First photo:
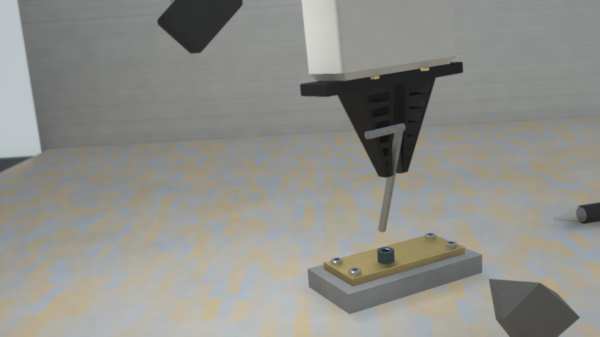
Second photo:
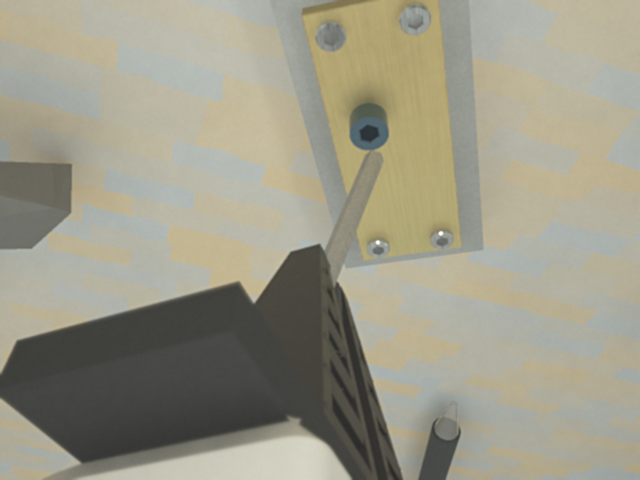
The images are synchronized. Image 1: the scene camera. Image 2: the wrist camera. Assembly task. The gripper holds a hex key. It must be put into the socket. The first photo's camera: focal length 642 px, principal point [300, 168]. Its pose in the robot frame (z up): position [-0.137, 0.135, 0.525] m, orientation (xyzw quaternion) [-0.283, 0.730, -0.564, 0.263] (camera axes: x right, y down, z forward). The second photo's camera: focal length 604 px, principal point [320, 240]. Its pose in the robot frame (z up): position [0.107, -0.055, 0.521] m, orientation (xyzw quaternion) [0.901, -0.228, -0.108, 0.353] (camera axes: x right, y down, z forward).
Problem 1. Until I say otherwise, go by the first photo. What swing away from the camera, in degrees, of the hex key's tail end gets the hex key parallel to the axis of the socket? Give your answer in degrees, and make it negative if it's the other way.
14
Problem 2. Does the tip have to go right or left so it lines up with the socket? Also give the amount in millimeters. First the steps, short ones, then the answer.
Tip at [381, 230], socket at [385, 250]
Gap along the axis ≈ 11.4 mm
Pushed straight in, it lands at [382, 250]
Its miss has a component of 3.1 px left
Scale that way ≈ 1.81 px/mm
Offset = 3.1 / 1.81 = 1.7 mm
Answer: 1.7 mm right
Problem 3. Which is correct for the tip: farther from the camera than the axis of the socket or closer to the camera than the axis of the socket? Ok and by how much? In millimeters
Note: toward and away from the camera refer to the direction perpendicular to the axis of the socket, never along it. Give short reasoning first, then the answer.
The first photo: tip at [381, 230], socket at [385, 250]
The second photo: tip at [375, 156], socket at [369, 134]
Let g be the gap along the axis, d the offset away from the first photo's camera, and s the offset to the right in the first photo
s ≈ -1.7 mm
In the first photo it looks 10.7 mm out along the axis: 0.94 g + 0.35 d = 10.7
In the second photo it looks 1.1 mm across the axis (right is positive): 0.89 d - 0.46 s = 1.1
Solving: g = 11.2 mm, d = 0.4 mm
Answer: 0.4 mm farther
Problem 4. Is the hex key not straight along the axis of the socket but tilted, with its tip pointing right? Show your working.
Tip at [381, 230]
50 mm back along its center line: [395, 149]
If it were straight, that would be at [378, 142]
The difference has a component of 16.7 px right
At about 1.92 px/mm, that's 16.7 / 1.92 = 8.7 mm
Its tail end leans asin(8.7 / 50) = 10° that way, so its tip points left
Answer: No
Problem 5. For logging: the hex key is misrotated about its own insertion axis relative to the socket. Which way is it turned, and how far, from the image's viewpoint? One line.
counterclockwise 7 degrees
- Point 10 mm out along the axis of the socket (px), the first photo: [385, 233]
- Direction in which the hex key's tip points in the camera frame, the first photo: [-0.09, 0.88, 0.46]
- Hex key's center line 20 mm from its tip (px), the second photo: [350, 217]
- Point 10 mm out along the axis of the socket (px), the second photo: [370, 158]
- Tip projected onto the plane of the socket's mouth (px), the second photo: [373, 129]
